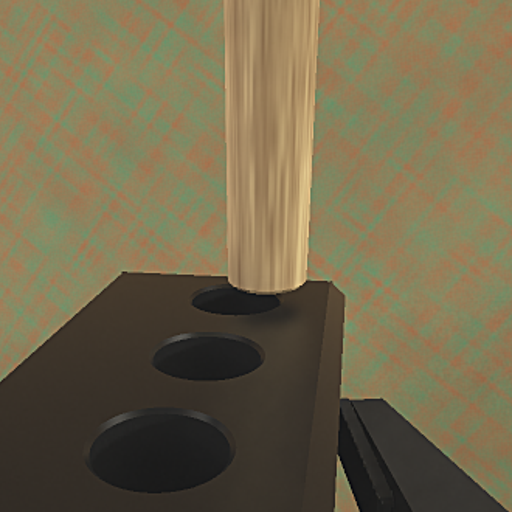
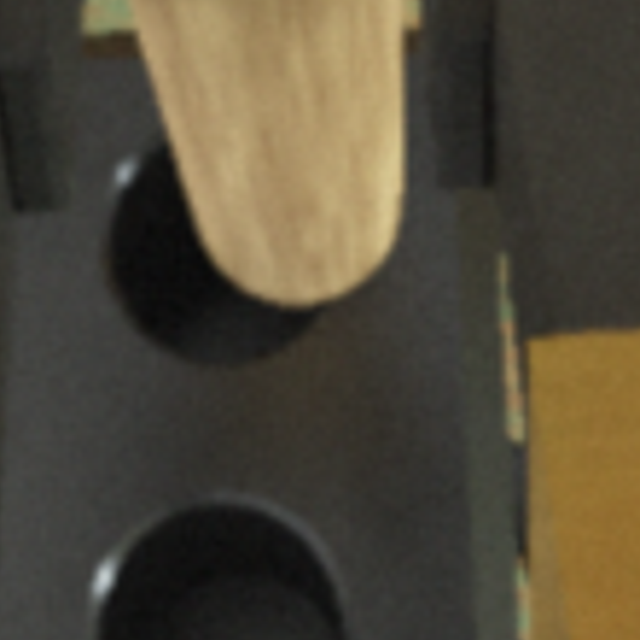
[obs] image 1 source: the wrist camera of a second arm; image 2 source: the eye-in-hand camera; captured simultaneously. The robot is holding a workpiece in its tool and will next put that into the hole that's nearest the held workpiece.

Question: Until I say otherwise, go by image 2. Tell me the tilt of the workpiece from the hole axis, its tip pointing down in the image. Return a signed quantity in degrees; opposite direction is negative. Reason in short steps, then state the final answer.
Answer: Tip at (298, 198)
30 mm back along its center line: (272, 25)
If it were straight, that would be at (285, 12)
The difference has a component of 13.4 px down in the image
At about 22.88 px/mm, that's 13.4 / 22.88 = 0.6 mm
Its rear end leans asin(0.6 / 30) = 1° that way, so its tip points up in the image
=> -1
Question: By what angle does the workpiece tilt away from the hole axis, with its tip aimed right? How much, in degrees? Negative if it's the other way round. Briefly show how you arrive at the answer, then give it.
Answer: Tip at (298, 198)
30 mm back along its center line: (272, 25)
If it were straight, that would be at (285, 12)
The difference has a component of 13.1 px left
At about 23.37 px/mm, that's 13.1 / 23.37 = 0.6 mm
Its rear end leans asin(0.6 / 30) = 1° that way, so its tip points right
=> 1
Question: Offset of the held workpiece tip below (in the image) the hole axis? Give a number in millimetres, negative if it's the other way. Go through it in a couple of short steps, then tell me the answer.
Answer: Tip at (298, 198), hole at (221, 236)
Gap along the axis ≈ 2.2 mm
Pushed straight in, it lands at (299, 208)
Its miss has a component of 26.7 px up in the image
Scale that way ≈ 18.68 px/mm
Offset = 26.7 / 18.68 = 1.4 mm
=> -1.4
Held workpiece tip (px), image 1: (266, 282)
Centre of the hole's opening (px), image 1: (235, 298)
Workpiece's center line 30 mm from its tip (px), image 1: (270, 44)
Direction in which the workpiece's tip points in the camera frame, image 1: [0.07, 0.89, 0.45]
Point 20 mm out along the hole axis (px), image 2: (202, 129)
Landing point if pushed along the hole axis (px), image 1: (266, 296)
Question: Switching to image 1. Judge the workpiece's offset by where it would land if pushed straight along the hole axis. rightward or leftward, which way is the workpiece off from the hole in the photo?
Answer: rightward
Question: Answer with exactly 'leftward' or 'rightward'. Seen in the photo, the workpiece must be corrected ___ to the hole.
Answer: leftward
